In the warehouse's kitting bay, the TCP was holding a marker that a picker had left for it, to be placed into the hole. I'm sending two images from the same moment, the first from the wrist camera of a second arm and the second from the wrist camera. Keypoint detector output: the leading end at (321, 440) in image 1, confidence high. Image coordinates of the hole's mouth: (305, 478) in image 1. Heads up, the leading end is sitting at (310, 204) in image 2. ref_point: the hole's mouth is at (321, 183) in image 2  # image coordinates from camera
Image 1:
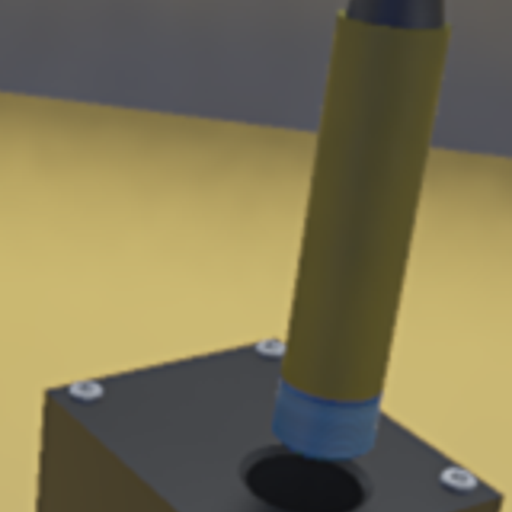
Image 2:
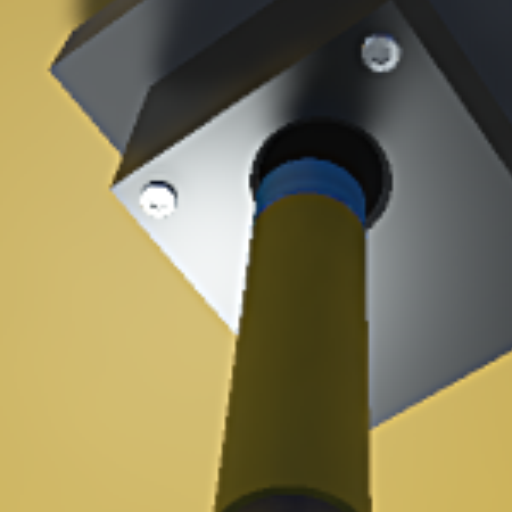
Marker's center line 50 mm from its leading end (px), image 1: (373, 139)
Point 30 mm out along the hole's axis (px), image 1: (333, 315)
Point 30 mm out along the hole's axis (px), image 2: (319, 278)
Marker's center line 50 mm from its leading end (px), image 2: (297, 427)
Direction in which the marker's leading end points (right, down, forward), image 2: [0.01, -0.56, 0.83]
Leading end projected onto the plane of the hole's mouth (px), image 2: (311, 183)
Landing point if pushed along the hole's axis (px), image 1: (315, 479)

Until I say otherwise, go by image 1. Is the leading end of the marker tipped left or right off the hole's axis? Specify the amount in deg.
0.0°

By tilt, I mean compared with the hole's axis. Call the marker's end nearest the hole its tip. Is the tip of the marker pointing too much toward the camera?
Yes

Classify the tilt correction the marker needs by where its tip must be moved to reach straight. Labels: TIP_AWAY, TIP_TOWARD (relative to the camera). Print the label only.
TIP_AWAY

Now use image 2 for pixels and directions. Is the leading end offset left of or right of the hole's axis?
Left

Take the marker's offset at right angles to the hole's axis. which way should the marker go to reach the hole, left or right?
right
